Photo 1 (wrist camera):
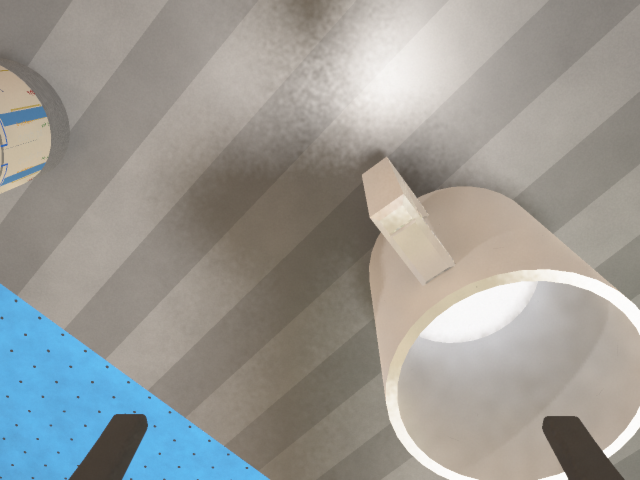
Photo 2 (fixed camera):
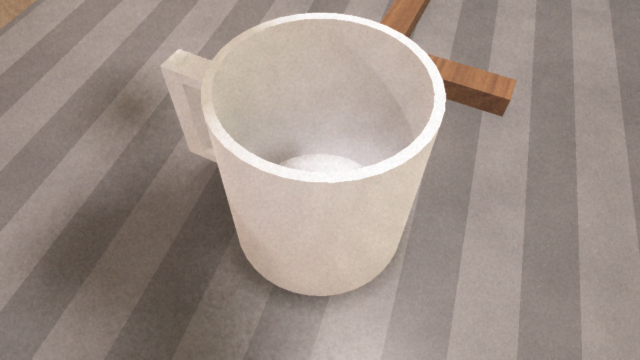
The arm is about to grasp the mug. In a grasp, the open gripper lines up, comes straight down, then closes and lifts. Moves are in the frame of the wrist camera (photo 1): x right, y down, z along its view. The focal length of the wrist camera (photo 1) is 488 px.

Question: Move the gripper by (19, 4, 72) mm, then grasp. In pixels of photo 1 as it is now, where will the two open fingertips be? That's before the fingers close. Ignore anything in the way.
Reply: (274, 356) and (503, 356)

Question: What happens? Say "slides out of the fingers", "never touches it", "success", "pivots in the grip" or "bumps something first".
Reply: success

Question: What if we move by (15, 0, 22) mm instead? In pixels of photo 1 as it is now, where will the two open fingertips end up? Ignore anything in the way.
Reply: (238, 389) and (564, 389)

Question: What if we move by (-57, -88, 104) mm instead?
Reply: (99, 118) and (289, 114)

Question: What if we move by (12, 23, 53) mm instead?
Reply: (245, 433) and (503, 435)
